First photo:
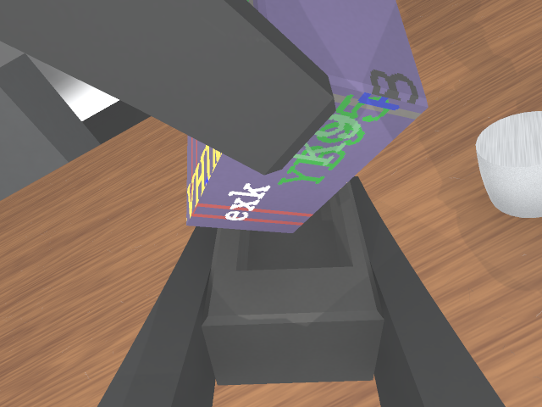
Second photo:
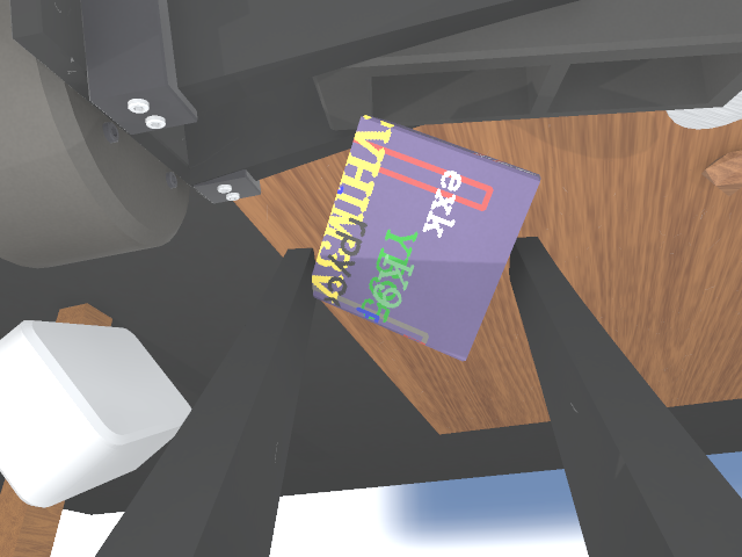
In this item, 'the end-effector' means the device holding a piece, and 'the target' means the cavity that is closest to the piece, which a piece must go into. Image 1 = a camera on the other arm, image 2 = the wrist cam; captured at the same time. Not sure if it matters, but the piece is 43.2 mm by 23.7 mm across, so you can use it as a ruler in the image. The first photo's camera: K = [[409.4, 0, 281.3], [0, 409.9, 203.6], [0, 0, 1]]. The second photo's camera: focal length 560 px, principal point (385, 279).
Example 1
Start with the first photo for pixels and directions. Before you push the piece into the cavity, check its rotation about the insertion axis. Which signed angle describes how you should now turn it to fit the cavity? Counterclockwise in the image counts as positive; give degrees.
-9°
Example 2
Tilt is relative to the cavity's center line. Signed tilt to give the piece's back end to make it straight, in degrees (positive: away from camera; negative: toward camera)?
+26°
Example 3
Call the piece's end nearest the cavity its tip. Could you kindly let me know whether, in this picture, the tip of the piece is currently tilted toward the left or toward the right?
The tip is tilted toward the left.
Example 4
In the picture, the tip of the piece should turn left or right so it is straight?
right
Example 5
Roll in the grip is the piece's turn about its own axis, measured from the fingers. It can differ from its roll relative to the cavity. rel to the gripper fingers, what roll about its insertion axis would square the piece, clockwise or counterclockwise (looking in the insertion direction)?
clockwise
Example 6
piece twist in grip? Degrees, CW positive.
-14°
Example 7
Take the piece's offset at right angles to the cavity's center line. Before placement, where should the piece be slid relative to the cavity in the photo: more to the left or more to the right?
It should be slid more to the right.
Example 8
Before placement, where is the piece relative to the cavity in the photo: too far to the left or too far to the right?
It's too far to the left.
